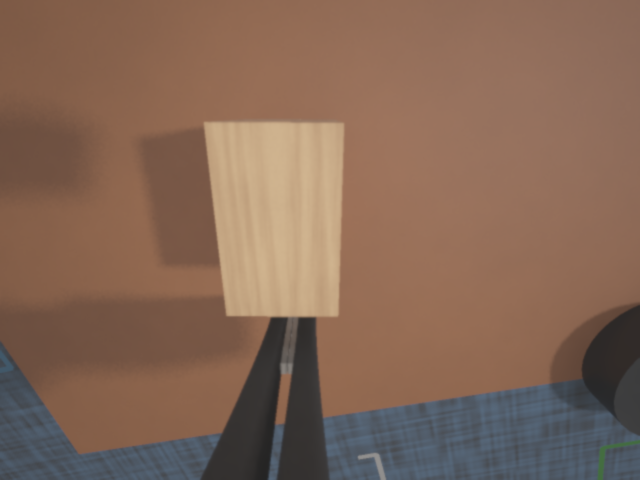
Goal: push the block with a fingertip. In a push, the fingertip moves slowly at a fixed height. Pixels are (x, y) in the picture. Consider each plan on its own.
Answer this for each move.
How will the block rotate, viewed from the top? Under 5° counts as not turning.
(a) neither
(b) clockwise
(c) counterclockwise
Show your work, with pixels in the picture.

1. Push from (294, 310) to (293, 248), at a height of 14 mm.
Center of mass: (287, 205)
Looking along the push, its line passes 1 mm right of the center of mass.
That leaves almost no lever to turn it.
Answer: a

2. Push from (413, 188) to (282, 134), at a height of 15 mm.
Center of mass: (287, 205)
Looking along the push, its line passes 19 mm right of the center of mass.
Pushing on the right turns it counterclockwise.
Answer: c

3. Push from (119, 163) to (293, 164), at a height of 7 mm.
Center of mass: (287, 205)
Looking along the push, its line passes 11 mm left of the center of mass.
Pushing on the left turns it clockwise.
Answer: b

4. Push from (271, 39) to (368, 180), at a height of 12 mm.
Center of mass: (287, 205)
Looking along the push, its line passes 25 mm left of the center of mass.
Pushing on the left turns it clockwise.
Answer: b

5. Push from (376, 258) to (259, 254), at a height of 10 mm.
Center of mass: (287, 205)
Looking along the push, its line passes 24 mm left of the center of mass.
Pushing on the left turns it clockwise.
Answer: b
